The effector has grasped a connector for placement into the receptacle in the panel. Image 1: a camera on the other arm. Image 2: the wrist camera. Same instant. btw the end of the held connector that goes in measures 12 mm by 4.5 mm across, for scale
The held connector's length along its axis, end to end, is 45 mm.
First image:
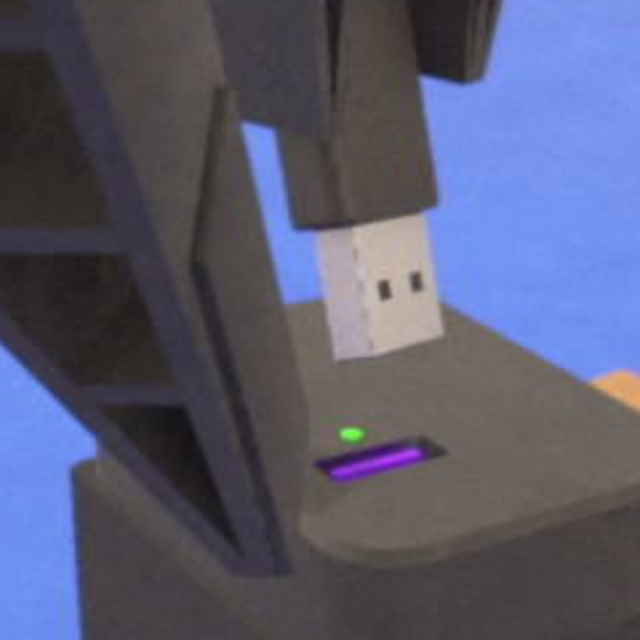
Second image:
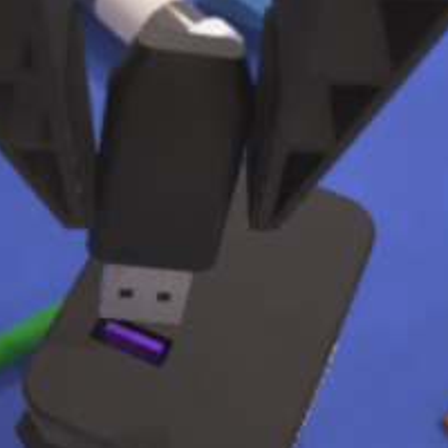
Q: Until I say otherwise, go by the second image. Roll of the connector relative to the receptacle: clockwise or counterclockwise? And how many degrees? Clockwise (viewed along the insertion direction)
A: Counterclockwise, 24°
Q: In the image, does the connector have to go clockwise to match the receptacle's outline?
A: Yes.
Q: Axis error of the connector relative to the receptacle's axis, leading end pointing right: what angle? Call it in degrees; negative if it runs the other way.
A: -9
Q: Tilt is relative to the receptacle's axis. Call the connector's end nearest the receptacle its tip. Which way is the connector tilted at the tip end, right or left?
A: Left
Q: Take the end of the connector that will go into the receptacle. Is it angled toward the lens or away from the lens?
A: Toward the lens
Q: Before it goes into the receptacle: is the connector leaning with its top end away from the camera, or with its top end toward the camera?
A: away
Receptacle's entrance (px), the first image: [381, 458]
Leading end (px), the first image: [391, 349]
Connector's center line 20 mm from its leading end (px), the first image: [353, 131]
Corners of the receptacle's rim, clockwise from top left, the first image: [309, 462], [421, 434], [451, 454], [338, 483]
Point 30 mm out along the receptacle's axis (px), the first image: [387, 148]
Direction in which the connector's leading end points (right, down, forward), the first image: [0.15, 0.97, 0.19]
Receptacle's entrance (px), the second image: [131, 338]
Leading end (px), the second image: [139, 310]
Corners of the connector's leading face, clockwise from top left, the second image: [99, 295], [179, 303], [180, 325], [98, 318]
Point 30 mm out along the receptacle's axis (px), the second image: [125, 247]
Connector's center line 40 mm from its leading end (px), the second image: [184, 79]
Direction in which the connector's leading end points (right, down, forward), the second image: [-0.15, 0.76, 0.63]
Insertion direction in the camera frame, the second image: [0.00, 0.53, 0.85]
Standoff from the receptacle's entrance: 10.6 mm
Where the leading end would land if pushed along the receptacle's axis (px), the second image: [140, 338]
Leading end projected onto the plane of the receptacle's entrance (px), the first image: [388, 452]
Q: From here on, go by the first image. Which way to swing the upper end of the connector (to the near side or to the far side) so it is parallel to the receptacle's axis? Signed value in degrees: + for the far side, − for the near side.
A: -17
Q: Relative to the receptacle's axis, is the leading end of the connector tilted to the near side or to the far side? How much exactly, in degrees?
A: Near side, 17°
